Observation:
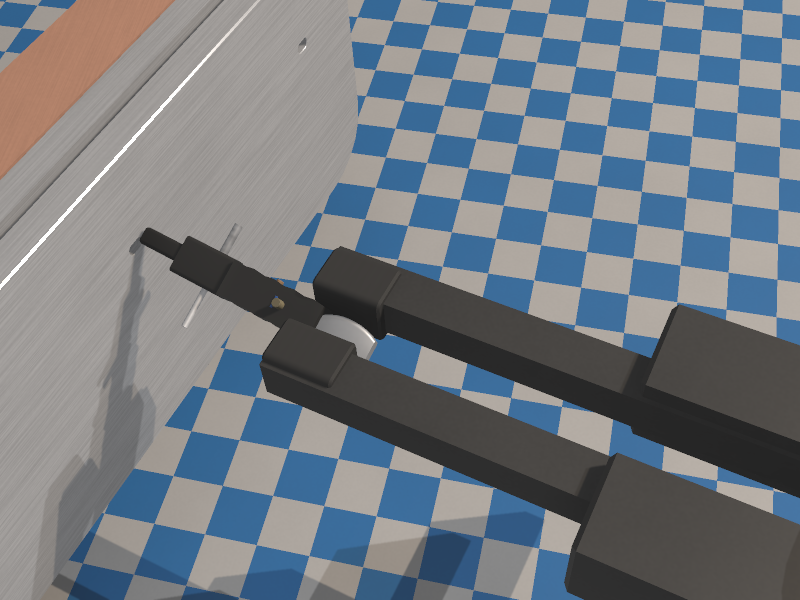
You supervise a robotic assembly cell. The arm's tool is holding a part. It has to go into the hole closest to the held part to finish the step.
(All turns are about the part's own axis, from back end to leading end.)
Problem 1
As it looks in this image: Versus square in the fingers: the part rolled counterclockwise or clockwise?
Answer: counterclockwise

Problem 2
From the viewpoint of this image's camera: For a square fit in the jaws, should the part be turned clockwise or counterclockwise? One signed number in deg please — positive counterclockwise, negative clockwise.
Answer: -26
